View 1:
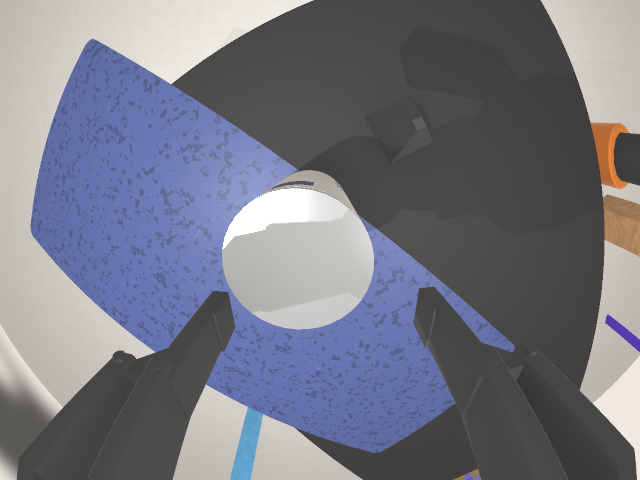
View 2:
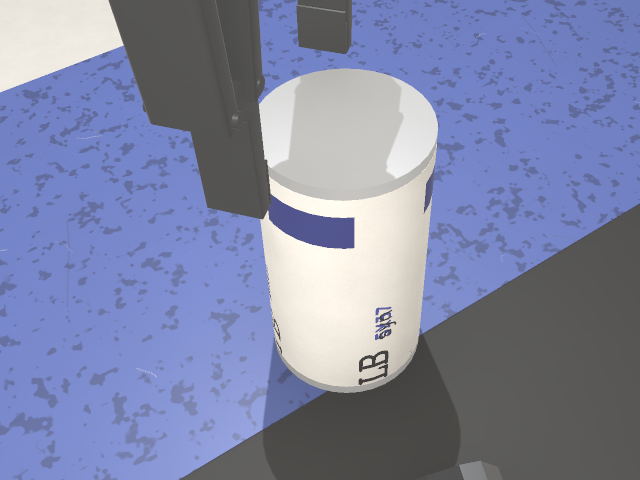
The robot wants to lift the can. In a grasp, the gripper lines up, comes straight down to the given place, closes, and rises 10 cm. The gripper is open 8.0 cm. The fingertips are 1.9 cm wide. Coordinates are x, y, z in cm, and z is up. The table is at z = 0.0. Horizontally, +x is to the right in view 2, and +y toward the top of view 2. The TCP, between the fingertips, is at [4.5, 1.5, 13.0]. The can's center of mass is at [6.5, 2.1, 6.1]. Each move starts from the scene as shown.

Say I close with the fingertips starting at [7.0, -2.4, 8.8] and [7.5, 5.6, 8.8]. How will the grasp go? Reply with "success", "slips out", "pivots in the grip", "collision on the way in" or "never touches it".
success

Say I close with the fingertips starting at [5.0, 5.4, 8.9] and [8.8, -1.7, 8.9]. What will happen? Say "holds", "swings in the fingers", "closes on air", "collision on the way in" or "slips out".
holds

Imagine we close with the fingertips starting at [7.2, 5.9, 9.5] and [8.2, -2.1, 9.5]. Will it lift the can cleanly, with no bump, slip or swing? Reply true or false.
true

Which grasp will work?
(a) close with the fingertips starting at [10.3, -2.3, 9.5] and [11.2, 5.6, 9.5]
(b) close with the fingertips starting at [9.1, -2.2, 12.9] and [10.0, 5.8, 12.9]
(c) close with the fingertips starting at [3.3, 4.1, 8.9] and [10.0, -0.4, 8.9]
(c)

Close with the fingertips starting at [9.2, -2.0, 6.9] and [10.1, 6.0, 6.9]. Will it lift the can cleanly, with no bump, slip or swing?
No

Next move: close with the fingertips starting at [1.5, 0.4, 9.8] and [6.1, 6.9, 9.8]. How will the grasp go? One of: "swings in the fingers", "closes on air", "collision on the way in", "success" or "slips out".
slips out

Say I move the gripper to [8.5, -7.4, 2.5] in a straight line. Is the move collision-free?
No

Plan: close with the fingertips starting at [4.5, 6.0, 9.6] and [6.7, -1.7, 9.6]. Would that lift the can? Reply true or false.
true

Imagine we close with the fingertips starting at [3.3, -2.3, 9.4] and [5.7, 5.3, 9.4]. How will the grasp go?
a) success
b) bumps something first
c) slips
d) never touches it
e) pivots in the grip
b

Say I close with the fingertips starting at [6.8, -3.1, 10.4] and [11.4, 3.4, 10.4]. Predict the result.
It slips out as the fingers close.
